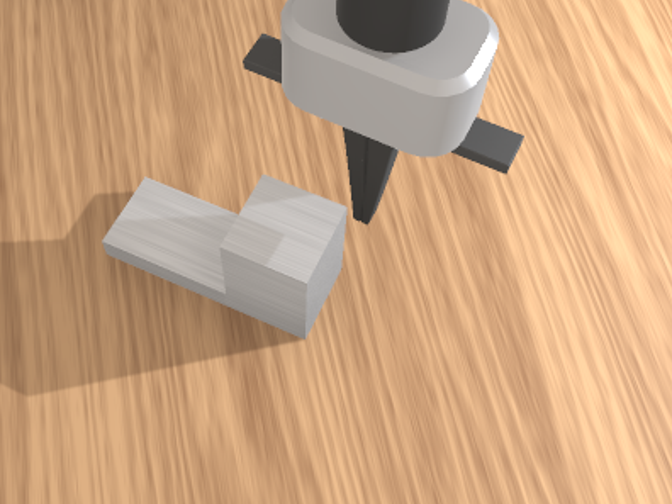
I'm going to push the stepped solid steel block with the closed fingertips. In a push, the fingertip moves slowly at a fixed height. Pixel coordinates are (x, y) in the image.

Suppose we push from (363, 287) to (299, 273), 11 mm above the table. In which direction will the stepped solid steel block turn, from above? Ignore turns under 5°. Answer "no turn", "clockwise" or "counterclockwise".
no turn
